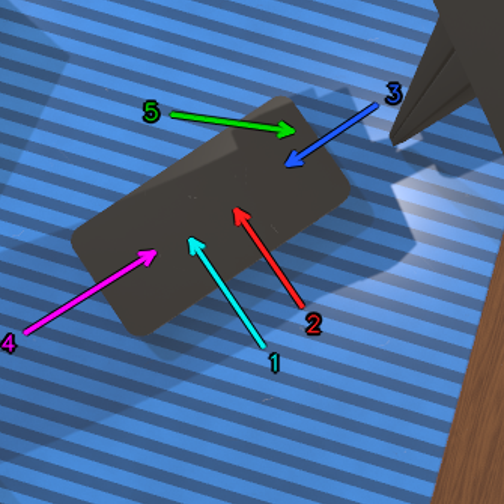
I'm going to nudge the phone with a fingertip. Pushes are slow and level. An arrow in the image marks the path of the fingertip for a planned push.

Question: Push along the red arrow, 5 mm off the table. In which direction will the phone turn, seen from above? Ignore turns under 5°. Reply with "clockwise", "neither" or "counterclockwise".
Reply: counterclockwise
